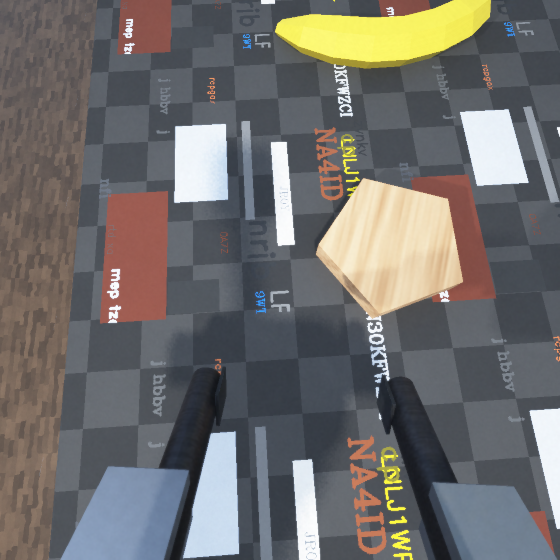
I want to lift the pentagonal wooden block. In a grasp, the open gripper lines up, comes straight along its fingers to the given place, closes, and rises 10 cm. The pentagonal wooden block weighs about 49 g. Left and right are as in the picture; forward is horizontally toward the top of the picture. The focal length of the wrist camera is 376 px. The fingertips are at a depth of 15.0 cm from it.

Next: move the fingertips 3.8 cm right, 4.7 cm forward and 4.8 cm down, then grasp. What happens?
A finger catches its edge, and pushes it aside.

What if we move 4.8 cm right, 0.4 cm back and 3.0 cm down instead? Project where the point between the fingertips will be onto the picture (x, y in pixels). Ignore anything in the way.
(400, 392)

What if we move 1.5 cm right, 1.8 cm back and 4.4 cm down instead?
(326, 423)

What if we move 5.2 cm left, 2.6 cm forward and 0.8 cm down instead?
(181, 322)

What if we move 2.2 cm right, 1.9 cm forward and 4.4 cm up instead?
(382, 317)

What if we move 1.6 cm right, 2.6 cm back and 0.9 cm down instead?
(341, 450)

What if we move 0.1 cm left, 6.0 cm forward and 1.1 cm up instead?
(299, 233)

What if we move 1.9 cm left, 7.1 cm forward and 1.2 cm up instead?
(256, 208)
